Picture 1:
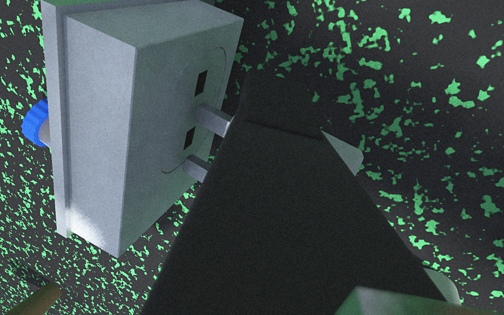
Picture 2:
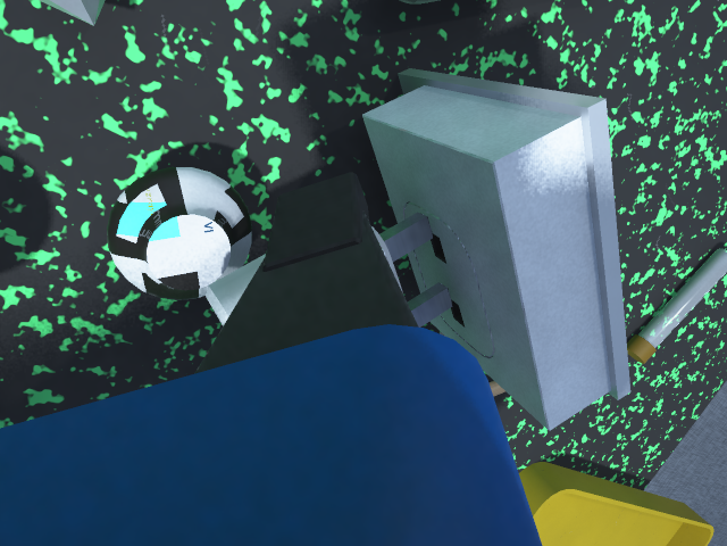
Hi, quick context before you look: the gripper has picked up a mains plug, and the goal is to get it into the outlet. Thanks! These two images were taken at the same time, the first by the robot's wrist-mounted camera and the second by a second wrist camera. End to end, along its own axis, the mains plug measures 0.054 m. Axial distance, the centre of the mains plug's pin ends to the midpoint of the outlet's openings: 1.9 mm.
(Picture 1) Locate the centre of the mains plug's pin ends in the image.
(191, 137)
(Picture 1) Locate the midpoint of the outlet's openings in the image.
(194, 112)
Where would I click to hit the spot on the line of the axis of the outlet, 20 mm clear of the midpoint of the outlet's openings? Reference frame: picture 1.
(245, 136)
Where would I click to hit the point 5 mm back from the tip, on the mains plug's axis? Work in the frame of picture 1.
(203, 144)
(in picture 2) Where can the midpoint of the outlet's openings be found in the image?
(447, 280)
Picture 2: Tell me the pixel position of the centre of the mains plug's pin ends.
(437, 260)
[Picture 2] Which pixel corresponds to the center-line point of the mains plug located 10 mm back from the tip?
(406, 279)
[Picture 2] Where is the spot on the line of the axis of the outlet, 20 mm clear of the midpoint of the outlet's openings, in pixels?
(383, 316)
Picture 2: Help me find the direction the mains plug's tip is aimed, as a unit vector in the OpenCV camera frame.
[0.83, -0.49, 0.27]
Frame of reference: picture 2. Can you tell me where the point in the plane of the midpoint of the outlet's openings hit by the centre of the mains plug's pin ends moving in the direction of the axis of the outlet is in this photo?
(443, 256)
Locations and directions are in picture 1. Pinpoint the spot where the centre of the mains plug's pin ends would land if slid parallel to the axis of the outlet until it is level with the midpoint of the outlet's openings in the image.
(187, 135)
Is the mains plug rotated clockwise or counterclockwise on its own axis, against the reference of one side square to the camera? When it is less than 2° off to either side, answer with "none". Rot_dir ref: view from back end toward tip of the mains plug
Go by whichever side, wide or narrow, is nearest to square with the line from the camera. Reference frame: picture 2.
clockwise
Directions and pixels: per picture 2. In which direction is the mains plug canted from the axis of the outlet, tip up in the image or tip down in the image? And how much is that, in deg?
3° up
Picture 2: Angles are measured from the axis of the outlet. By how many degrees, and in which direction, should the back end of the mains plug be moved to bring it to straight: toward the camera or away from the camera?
4°, away from the camera
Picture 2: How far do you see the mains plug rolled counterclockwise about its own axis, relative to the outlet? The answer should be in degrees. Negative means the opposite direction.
0
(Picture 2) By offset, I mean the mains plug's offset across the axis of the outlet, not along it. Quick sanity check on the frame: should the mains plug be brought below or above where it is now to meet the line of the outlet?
Below
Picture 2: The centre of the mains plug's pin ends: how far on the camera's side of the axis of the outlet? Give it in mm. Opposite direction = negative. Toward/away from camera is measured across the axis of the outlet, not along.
6.8
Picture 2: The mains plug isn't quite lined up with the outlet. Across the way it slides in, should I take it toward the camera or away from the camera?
away
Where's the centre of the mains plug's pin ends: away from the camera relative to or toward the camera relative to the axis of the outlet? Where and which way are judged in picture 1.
away
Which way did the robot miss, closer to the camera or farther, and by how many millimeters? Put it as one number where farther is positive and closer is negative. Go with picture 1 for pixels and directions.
+3.2 mm
